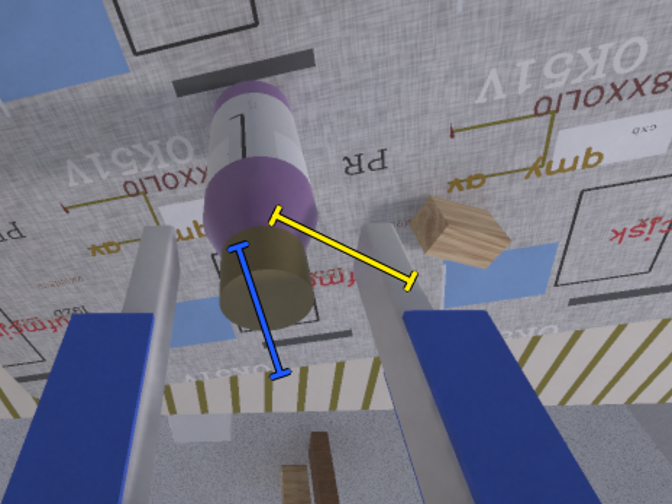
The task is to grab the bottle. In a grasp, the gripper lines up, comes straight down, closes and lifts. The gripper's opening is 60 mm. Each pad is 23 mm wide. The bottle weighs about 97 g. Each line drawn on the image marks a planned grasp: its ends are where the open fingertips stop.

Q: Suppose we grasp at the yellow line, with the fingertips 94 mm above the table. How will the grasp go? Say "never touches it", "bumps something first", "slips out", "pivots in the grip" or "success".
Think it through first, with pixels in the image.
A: Open fingertips: [275, 215] and [410, 281]
Way in: a finger hits the bottle at [257, 287].
Answer: bumps something first
